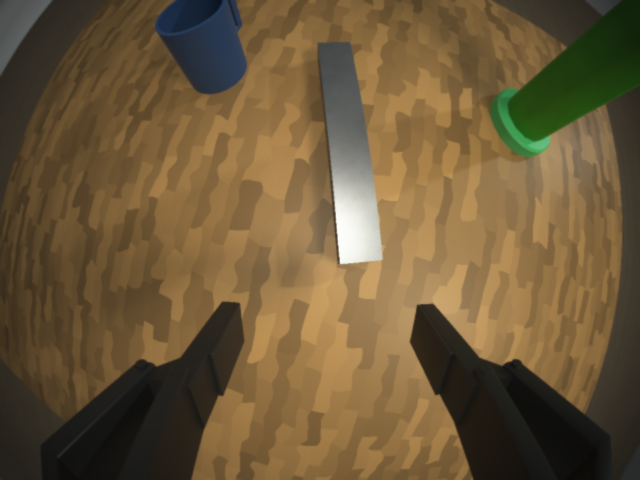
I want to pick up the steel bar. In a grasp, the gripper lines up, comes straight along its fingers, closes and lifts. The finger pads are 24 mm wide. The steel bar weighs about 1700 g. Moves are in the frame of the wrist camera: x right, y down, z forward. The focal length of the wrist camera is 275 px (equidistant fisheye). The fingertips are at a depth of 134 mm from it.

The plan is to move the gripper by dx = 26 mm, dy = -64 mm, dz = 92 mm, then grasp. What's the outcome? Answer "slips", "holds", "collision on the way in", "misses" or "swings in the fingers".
swings in the fingers

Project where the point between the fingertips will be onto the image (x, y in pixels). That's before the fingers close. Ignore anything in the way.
[357, 214]
